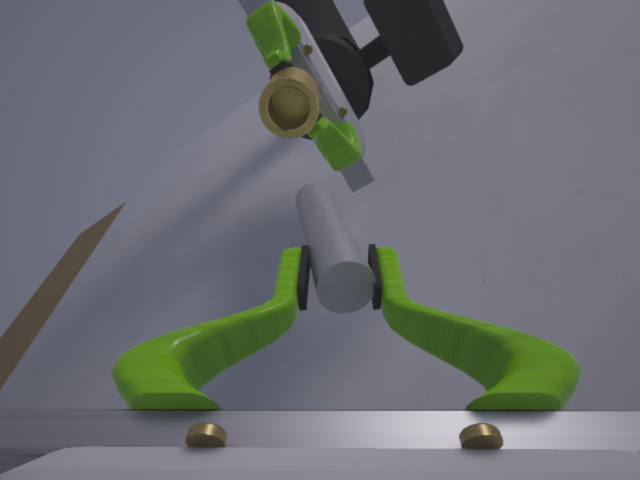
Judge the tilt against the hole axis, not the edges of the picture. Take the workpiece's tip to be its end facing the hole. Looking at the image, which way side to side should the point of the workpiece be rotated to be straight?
Right
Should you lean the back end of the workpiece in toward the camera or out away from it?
away
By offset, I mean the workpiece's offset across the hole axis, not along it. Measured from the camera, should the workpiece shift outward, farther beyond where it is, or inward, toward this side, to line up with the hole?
Inward
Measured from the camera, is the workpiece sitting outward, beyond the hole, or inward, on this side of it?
Outward
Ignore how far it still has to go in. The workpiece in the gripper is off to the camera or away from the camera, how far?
Away from the camera, 28 mm.
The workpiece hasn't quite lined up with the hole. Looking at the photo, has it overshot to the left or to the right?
It has overshot to the right.
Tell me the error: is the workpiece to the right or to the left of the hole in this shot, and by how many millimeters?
To the right, 13 millimeters
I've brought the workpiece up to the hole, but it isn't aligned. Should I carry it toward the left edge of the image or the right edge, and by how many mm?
The left edge, 13 mm
